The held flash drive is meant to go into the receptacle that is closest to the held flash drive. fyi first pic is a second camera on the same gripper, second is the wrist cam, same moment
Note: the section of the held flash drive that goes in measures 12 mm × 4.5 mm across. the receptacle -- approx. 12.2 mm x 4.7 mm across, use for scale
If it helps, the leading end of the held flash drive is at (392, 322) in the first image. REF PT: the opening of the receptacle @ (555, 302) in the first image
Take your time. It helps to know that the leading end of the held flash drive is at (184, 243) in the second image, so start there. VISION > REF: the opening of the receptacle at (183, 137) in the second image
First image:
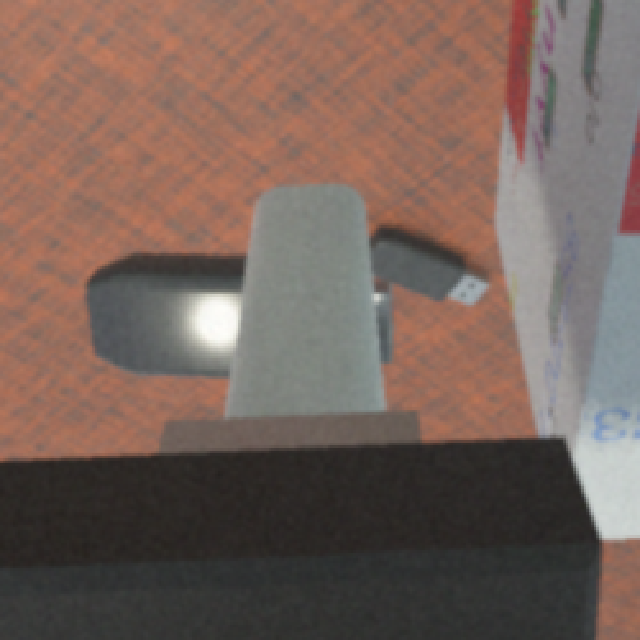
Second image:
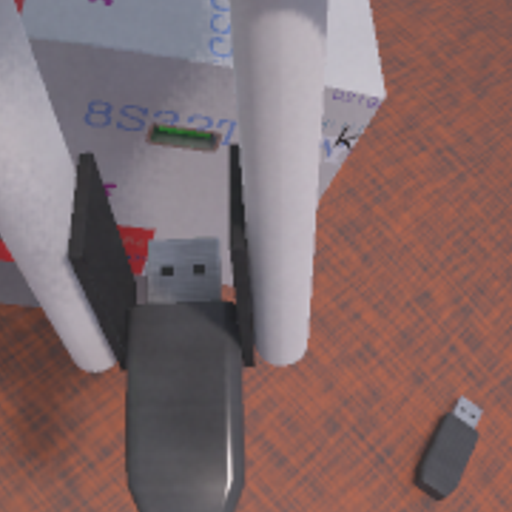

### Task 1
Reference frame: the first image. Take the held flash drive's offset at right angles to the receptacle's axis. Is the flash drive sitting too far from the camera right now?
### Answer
No
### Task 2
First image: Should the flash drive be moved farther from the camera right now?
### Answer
Yes
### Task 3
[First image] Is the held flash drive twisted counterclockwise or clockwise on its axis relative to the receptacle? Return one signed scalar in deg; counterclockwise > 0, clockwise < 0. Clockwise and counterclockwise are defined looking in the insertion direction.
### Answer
18
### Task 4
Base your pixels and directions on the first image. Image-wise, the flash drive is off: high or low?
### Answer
Low
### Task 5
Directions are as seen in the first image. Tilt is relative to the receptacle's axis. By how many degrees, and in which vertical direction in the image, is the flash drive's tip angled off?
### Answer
4° down
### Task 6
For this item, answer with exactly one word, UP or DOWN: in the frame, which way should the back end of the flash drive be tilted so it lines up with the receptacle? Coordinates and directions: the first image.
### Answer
DOWN
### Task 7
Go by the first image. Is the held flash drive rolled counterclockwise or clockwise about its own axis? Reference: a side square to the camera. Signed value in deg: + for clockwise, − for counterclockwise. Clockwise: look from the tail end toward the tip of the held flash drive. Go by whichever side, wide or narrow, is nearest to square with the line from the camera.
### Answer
29
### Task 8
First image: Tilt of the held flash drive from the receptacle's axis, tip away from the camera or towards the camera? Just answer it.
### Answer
Towards
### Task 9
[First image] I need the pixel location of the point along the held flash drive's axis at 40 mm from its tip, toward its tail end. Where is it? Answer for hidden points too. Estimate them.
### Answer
(135, 313)
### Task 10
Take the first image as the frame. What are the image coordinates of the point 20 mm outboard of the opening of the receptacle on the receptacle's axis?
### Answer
(423, 308)
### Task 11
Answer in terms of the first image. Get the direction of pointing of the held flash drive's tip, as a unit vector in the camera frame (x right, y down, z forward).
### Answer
[0.99, 0.02, -0.15]
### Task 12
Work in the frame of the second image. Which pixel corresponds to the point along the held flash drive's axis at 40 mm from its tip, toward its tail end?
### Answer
(186, 483)
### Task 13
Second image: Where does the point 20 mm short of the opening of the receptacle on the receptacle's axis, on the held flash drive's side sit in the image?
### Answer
(181, 226)
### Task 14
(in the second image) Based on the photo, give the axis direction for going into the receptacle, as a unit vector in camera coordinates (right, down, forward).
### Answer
[-0.02, -0.92, 0.39]
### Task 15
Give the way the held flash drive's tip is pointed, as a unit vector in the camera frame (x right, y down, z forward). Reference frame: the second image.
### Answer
[-0.03, -0.97, 0.23]
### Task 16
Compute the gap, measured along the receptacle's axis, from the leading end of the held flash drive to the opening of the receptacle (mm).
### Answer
24.9 mm
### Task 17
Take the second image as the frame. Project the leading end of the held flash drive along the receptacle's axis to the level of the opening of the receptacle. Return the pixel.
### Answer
(187, 130)
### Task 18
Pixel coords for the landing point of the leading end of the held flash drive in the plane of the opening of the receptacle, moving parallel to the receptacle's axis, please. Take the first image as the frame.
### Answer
(558, 314)
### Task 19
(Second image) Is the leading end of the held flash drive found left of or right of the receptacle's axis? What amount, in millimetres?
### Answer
Right, 0.7 mm
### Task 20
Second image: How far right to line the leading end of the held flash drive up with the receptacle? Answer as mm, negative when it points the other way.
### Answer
-0.7
